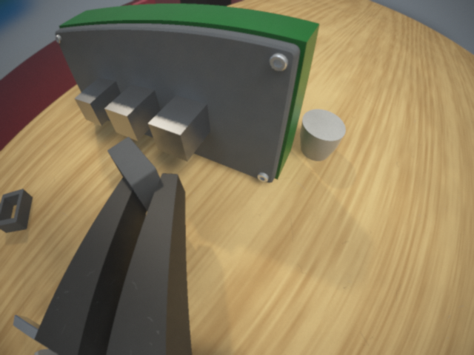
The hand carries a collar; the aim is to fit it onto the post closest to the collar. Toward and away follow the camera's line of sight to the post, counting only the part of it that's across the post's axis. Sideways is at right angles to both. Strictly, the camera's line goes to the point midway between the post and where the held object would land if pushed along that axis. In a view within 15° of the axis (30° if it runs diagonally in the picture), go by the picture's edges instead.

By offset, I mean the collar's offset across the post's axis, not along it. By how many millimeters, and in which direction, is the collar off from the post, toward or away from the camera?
6 mm away from the camera
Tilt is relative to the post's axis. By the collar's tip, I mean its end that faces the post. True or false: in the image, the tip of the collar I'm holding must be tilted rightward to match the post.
False
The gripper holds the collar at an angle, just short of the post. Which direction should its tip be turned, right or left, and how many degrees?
Left, 17 degrees
